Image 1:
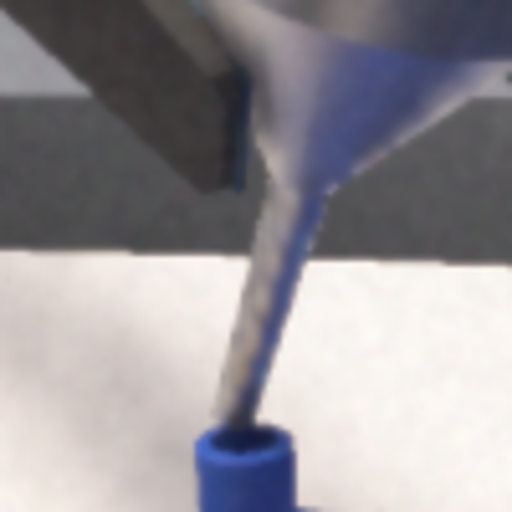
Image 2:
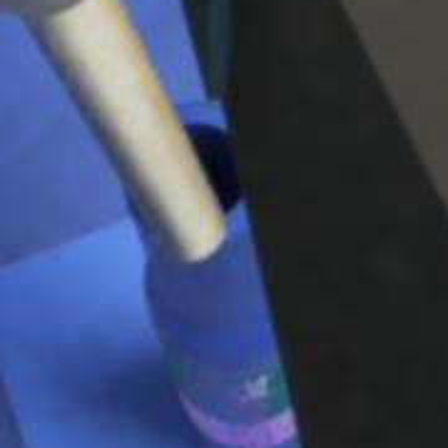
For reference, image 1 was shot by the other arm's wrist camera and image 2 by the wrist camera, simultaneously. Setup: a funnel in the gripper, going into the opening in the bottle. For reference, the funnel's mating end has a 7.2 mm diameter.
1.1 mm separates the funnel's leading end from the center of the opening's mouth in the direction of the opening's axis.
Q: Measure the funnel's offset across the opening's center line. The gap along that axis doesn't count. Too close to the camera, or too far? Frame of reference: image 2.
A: Too close.

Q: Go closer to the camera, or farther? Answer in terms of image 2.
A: Farther.

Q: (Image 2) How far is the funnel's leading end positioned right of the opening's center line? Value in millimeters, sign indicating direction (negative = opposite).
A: -1.5

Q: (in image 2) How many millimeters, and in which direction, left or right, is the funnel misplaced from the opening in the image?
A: 1.5 mm, left

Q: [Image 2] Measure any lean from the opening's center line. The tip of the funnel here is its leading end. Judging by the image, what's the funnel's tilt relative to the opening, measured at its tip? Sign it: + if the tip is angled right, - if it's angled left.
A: 8°

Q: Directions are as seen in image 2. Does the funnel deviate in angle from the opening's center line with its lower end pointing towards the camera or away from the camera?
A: Towards

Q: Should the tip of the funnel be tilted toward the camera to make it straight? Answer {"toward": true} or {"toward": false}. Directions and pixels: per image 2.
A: {"toward": false}

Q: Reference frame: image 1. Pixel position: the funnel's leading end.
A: (233, 416)

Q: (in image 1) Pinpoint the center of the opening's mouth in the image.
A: (244, 440)

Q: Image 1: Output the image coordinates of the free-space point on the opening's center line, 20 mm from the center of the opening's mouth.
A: (235, 286)

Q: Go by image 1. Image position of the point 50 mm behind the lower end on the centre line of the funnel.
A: (339, 54)

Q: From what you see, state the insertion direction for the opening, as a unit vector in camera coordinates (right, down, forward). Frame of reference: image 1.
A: [0.03, 0.92, 0.39]

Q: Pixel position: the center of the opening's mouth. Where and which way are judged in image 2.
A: (196, 172)

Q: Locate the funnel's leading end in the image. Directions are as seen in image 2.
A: (191, 230)

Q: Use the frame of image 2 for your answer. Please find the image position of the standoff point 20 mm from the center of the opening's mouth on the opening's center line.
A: (175, 91)

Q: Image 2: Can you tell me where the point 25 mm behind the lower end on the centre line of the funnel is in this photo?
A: (94, 49)

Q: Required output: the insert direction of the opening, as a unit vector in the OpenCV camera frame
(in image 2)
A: [0.16, 0.46, 0.87]

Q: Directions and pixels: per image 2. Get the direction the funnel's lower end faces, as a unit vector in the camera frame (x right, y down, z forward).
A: [0.35, 0.67, 0.66]

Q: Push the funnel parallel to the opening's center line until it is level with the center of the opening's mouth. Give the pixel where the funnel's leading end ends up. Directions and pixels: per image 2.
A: (193, 234)

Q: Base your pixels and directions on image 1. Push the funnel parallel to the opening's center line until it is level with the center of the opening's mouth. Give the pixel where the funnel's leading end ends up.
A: (233, 424)
